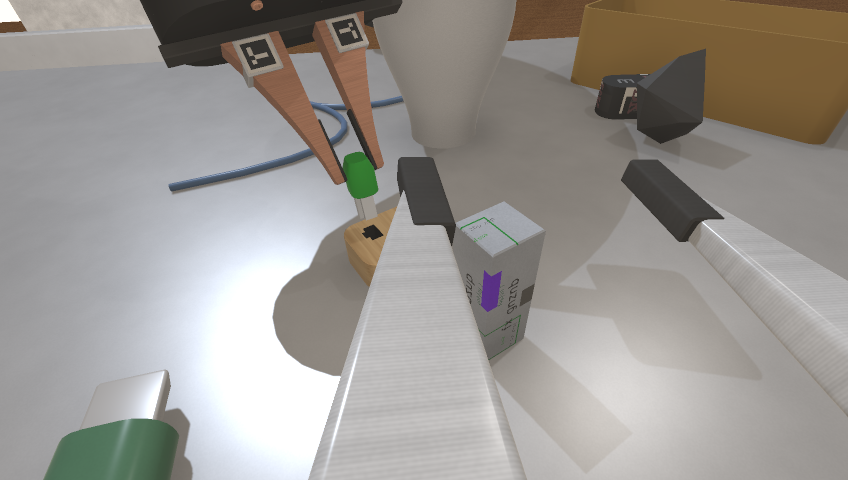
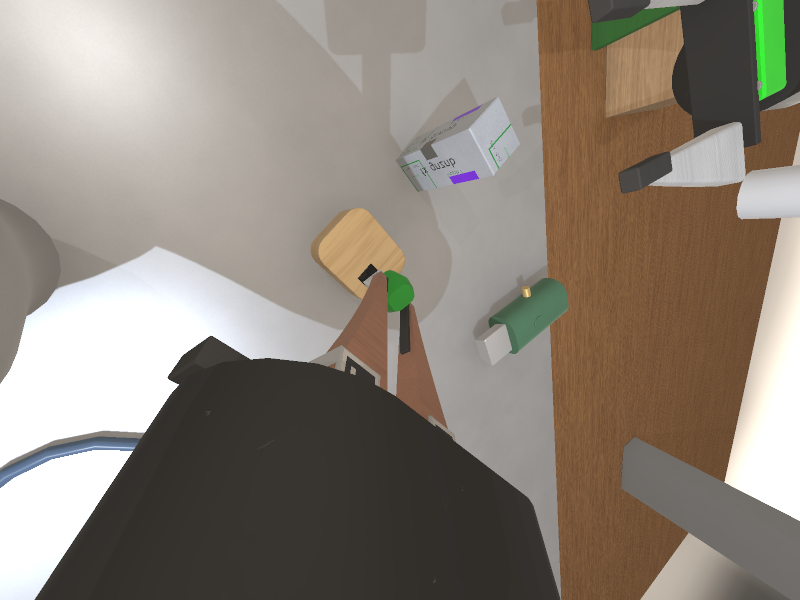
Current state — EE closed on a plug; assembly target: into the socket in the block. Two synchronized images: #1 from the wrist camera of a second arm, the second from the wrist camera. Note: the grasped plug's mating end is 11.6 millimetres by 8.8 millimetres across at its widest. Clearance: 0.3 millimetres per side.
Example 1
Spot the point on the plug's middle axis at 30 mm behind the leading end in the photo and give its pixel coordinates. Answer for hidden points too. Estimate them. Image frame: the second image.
(398, 295)

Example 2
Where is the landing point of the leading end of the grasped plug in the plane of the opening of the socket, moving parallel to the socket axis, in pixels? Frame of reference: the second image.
(365, 277)

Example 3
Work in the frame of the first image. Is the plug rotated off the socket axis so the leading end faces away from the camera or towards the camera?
towards

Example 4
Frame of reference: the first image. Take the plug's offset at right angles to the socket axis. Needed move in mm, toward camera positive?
2.0 mm

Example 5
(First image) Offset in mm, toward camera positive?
-2.0 mm

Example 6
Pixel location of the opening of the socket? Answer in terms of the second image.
(368, 274)

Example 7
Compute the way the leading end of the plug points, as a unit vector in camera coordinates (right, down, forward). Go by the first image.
[0.13, 0.79, 0.60]

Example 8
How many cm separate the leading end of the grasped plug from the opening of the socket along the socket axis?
1.15 cm

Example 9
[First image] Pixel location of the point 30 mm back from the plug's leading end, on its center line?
(356, 164)

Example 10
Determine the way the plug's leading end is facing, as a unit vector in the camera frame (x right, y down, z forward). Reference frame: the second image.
[-0.41, -0.29, 0.86]

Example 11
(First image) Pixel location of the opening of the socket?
(373, 232)

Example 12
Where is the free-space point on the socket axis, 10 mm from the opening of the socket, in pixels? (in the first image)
(371, 217)

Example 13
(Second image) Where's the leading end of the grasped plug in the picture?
(374, 280)

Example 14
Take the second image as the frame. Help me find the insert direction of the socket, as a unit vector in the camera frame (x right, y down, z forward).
[-0.46, -0.19, 0.87]

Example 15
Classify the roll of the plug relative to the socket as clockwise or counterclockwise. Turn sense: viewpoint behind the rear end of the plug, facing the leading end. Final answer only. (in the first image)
clockwise

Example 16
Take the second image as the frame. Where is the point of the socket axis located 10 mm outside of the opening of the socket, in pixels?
(375, 277)

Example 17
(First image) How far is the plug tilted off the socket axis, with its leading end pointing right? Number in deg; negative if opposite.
+4

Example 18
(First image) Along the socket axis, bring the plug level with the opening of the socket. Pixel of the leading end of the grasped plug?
(371, 230)

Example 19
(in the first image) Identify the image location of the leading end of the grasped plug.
(368, 213)
